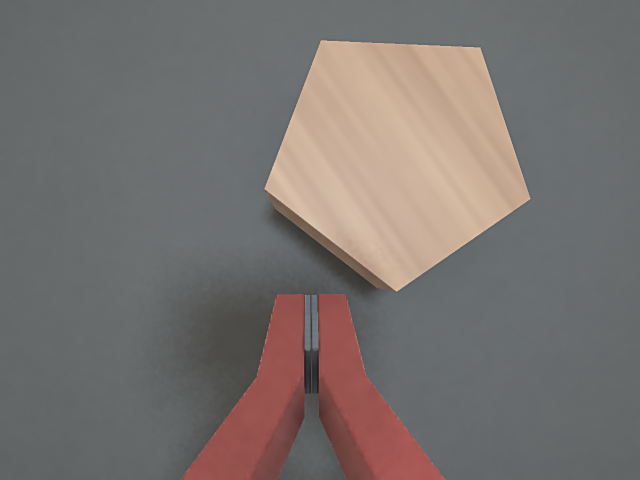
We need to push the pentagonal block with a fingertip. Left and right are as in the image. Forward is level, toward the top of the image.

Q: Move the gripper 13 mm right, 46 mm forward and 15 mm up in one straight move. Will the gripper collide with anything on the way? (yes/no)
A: yes

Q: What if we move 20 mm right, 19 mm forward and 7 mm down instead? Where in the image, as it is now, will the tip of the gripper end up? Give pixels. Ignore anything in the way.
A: (380, 246)

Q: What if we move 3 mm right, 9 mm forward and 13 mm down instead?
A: (322, 282)
